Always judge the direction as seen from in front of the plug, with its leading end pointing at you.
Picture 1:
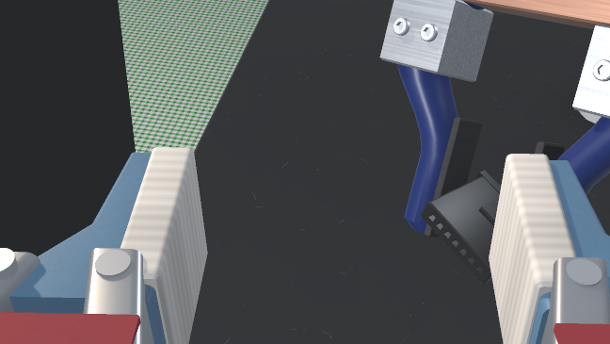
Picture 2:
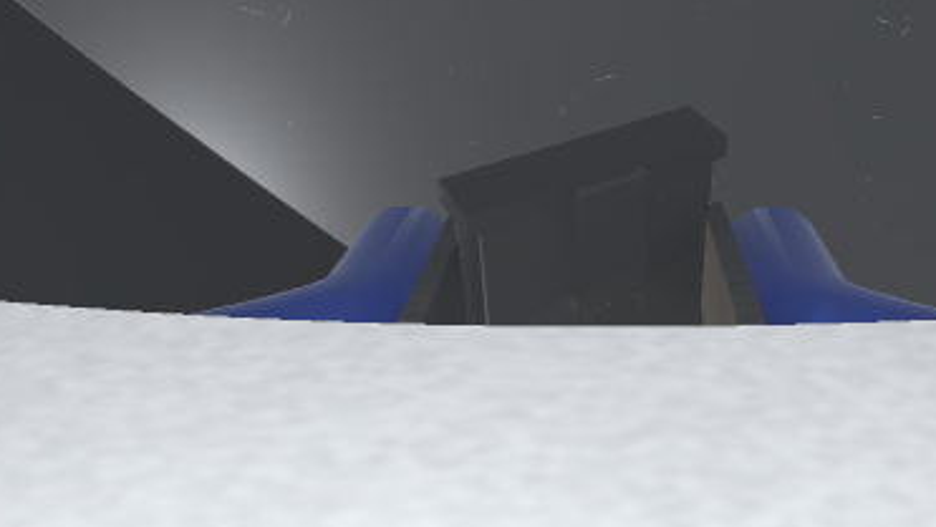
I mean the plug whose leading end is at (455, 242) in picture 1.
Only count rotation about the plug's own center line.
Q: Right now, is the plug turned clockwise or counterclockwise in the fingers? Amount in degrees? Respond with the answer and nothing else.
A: Clockwise, 29.8 degrees
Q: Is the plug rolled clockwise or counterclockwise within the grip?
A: Clockwise
